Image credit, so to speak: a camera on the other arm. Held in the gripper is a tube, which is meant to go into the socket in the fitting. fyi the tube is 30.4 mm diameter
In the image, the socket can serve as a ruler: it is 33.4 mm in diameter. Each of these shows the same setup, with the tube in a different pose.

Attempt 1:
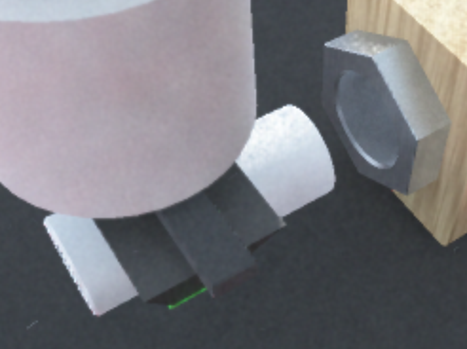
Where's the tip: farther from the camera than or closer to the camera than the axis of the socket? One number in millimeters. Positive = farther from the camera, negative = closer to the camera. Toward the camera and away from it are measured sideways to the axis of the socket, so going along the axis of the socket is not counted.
0
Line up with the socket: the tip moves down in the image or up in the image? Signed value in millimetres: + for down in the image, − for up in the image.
0
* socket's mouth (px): (364,120)
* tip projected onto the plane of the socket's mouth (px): (364,120)

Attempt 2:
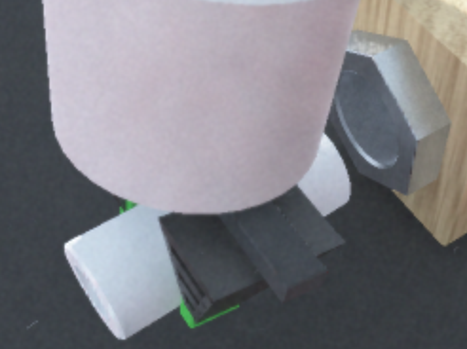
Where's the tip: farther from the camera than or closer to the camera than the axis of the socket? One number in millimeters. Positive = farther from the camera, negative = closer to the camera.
0
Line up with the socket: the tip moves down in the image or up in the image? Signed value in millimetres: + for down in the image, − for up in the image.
-6
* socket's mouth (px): (364,120)
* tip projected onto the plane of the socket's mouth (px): (372,136)

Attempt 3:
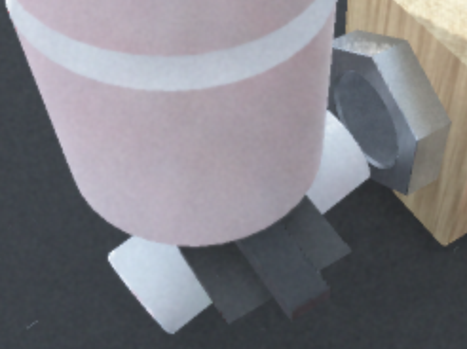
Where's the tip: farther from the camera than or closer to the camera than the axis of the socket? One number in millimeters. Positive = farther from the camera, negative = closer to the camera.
1
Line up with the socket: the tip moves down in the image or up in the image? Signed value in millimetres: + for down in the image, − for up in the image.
-2
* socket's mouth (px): (364,120)
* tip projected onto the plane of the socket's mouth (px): (366,127)

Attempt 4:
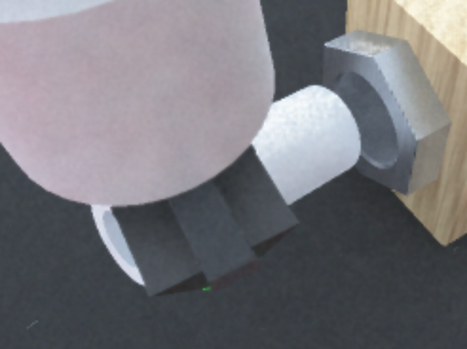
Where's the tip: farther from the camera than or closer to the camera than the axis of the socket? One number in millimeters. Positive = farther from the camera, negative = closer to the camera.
8
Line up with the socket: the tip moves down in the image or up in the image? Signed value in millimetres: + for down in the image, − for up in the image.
3
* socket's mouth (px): (364,120)
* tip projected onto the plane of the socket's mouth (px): (351,116)

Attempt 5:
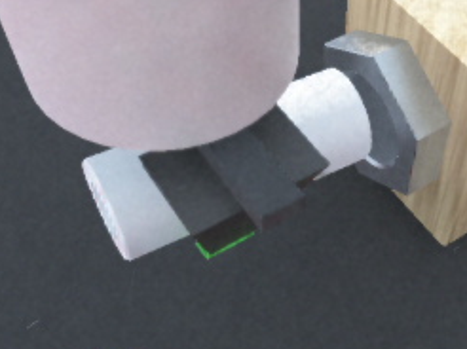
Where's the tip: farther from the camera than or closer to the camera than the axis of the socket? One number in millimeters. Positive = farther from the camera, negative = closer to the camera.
-6
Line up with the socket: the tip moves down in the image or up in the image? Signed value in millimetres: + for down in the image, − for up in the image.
5
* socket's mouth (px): (364,120)
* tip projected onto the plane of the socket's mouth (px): (366,104)

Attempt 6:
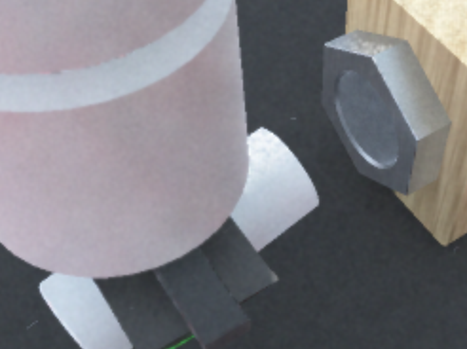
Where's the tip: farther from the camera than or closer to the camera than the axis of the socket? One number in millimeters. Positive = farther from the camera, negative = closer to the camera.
2
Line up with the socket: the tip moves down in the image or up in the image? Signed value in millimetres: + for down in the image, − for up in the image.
-2
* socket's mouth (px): (364,120)
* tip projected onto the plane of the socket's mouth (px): (365,128)

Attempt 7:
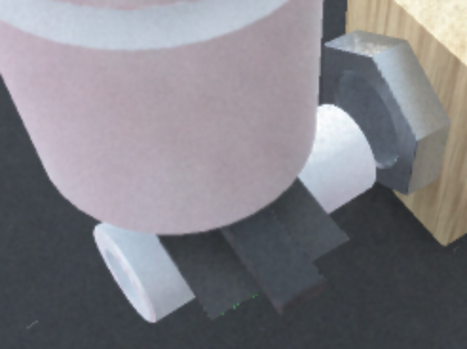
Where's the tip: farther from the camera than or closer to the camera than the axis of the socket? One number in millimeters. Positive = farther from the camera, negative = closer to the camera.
-4
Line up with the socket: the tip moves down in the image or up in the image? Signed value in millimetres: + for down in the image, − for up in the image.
-5
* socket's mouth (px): (364,120)
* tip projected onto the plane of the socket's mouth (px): (376,131)

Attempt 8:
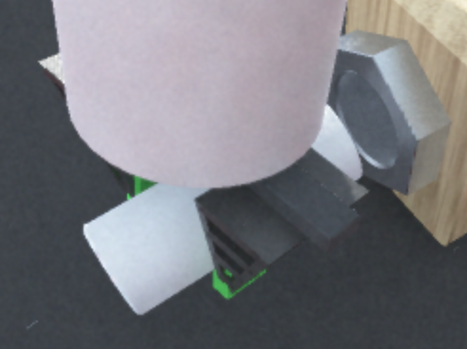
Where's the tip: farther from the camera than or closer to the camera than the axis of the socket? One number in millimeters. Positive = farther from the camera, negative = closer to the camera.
-4
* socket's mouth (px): (364,120)
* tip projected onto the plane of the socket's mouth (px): (370,119)
